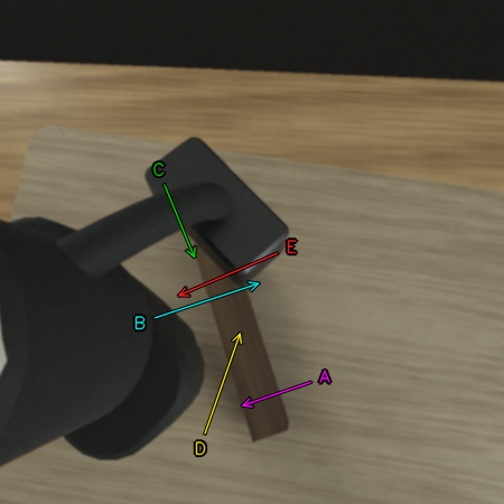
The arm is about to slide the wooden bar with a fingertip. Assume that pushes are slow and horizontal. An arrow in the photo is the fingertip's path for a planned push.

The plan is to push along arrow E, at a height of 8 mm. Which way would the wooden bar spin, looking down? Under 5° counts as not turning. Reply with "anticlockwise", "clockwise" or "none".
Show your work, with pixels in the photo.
The push goes from (277, 253) to (179, 295).
In the photo, it goes mostly left.
The center of mass is at (241, 334).
The push's line passes above the center of mass.
Pushing left, above the center of mass, turns it counterclockwise.
Answer: anticlockwise
